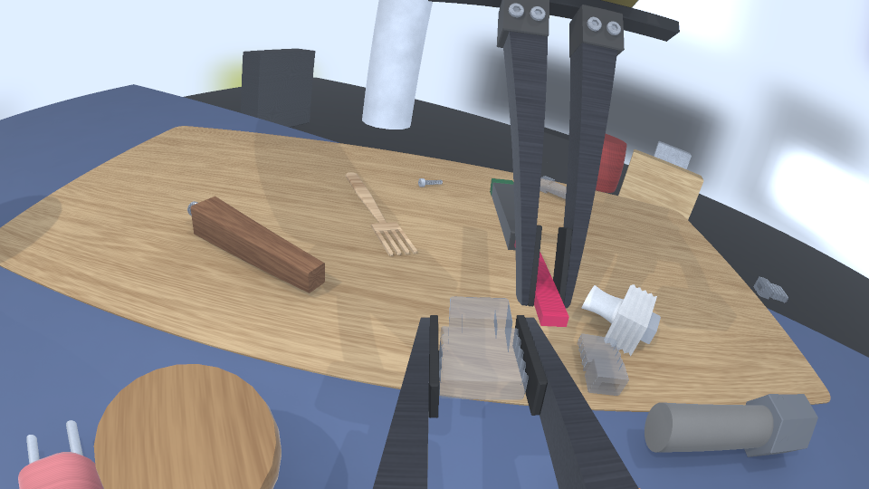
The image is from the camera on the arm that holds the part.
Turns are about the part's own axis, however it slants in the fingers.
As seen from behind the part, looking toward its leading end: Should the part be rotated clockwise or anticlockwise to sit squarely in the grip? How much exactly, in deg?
0.0°
